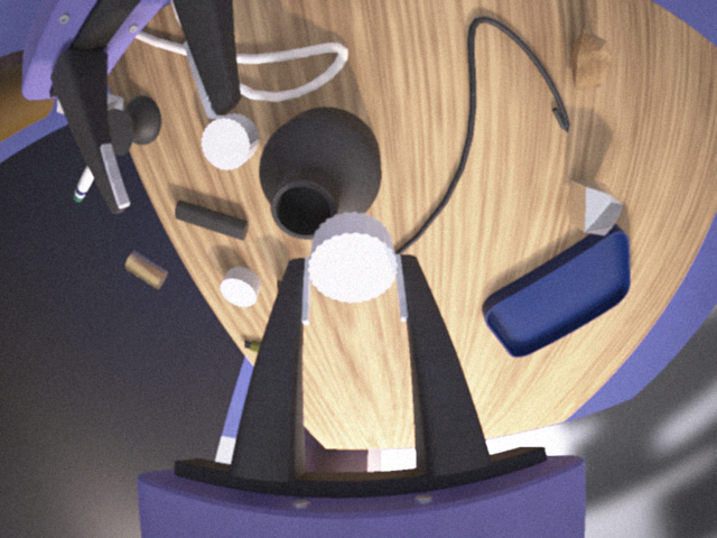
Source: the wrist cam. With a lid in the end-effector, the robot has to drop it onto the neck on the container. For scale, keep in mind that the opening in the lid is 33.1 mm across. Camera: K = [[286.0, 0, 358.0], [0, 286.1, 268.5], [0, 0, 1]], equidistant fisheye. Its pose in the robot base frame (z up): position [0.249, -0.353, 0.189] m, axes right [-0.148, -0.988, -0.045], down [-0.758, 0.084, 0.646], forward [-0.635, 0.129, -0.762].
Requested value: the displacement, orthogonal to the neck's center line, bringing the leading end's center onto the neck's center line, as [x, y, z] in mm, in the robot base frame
[17.1, 20.9, 0.0]
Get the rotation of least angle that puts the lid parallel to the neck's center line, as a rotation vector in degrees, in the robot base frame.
[-5, 0, 0]
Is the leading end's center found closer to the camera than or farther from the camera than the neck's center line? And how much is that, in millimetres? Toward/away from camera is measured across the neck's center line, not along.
Farther, 7 mm
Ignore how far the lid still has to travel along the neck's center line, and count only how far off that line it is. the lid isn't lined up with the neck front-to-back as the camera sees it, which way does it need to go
forward, toward the camera
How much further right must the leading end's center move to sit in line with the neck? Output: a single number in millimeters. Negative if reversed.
-26
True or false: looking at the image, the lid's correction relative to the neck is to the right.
False
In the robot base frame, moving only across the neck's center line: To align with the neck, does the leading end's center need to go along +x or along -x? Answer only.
+x
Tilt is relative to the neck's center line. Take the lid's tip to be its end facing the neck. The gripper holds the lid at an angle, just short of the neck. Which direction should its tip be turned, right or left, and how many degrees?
Right, 4.2 degrees
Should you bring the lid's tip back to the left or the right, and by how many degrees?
The right, 4.2°
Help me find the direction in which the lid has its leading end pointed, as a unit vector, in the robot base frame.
[-0.01, 0.08, -1.00]
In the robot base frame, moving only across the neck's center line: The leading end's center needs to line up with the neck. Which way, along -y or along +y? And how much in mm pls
+y, 21 mm
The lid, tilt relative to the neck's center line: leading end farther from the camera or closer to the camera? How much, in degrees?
Farther, 2.3°
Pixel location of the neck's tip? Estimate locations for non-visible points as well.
(302, 212)
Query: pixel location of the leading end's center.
(352, 247)
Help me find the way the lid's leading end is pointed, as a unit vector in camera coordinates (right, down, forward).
[-0.04, -0.63, 0.77]
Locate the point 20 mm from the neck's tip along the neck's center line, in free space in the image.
(292, 236)
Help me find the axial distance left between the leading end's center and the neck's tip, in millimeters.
8 mm
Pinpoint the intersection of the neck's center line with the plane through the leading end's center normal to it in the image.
(299, 220)
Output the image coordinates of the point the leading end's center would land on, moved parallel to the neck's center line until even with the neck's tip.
(353, 237)
